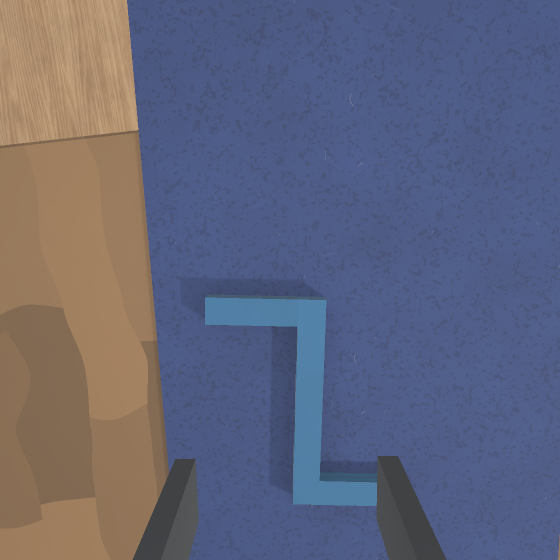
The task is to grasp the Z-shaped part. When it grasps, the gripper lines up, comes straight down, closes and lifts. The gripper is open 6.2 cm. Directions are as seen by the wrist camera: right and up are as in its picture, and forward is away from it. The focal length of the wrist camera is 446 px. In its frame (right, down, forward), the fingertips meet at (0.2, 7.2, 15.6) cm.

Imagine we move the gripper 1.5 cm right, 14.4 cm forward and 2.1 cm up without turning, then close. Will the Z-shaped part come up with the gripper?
Yes

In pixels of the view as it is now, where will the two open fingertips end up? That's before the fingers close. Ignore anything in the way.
(259, 355) and (352, 354)
